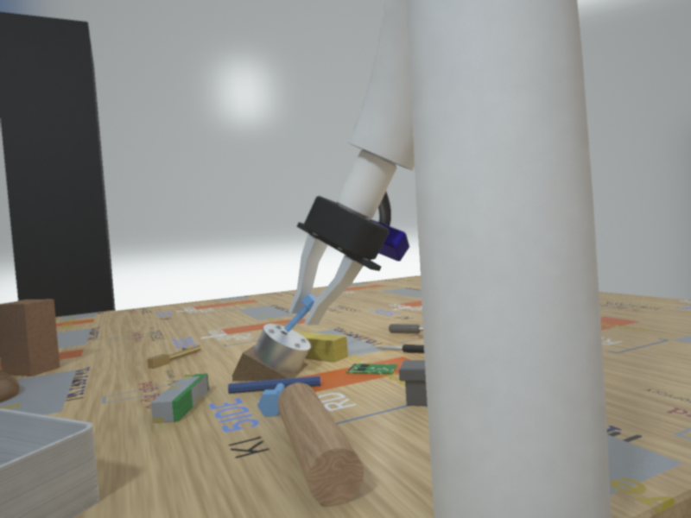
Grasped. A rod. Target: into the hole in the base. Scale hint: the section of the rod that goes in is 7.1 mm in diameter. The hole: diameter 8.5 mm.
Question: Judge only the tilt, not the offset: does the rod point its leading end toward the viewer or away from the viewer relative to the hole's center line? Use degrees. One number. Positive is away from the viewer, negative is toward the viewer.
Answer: -5
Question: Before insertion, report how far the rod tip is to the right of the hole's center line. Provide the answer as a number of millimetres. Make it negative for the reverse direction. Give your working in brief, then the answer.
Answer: Leading end at (286, 329), hole at (284, 332)
Gap along the axis ≈ 4.0 mm
Pushed straight in, it lands at (284, 333)
Its miss has a component of 0.7 px to the right
Scale that way ≈ 0.96 px/mm
Offset = 0.7 / 0.96 = 0.7 mm
Answer: 0.7
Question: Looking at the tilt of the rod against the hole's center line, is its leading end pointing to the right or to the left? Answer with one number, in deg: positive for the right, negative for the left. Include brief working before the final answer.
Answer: Leading end at (286, 329)
30 mm back along its center line: (306, 309)
If it were straight, that would be at (298, 304)
The difference has a component of 9.2 px to the right
At about 0.96 px/mm, that's 9.2 / 0.96 = 9.6 mm
Its tail end leans asin(9.6 / 30) = 19° that way, so its leading end points to the left
Answer: -19
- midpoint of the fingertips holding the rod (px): (303, 318)
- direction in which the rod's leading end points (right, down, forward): [-0.69, 0.72, 0.03]
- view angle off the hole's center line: 71°
